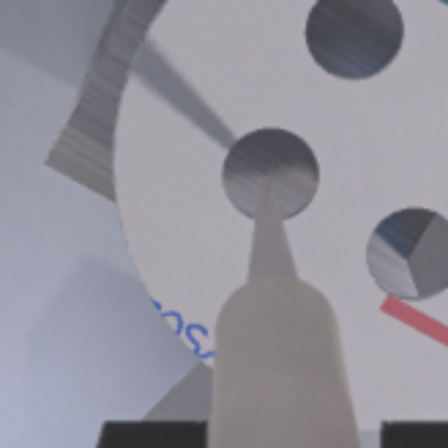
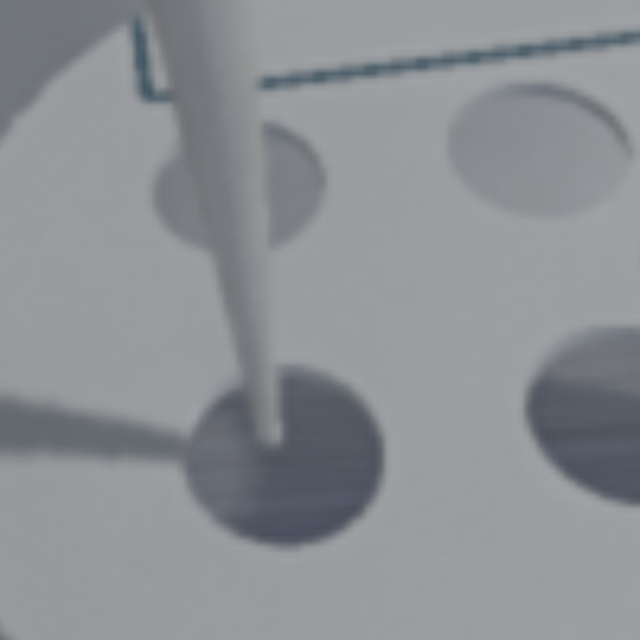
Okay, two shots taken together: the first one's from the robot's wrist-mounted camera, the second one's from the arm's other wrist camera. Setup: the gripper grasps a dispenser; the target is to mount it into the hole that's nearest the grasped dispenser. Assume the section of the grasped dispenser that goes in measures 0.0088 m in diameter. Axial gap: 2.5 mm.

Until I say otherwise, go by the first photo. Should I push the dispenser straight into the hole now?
Yes. It's lined up and straight, so slide it straight in.

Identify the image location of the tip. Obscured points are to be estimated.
(265, 180)

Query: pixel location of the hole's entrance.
(270, 175)

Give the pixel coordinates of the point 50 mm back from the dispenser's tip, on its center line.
(275, 317)

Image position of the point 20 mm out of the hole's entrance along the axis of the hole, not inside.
(275, 220)

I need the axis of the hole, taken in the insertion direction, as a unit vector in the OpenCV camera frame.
[0.00, -0.13, 0.99]

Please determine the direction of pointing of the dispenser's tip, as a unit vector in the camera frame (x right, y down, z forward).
[0.01, -0.13, 0.99]

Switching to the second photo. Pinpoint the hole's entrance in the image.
(282, 451)

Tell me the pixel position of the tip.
(269, 436)

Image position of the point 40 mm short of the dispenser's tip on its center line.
(207, 44)

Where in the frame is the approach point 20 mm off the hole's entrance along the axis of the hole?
(255, 266)

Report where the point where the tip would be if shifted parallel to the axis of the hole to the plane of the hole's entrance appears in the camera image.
(272, 457)

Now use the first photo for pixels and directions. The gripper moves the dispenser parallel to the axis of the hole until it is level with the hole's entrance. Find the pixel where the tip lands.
(264, 175)
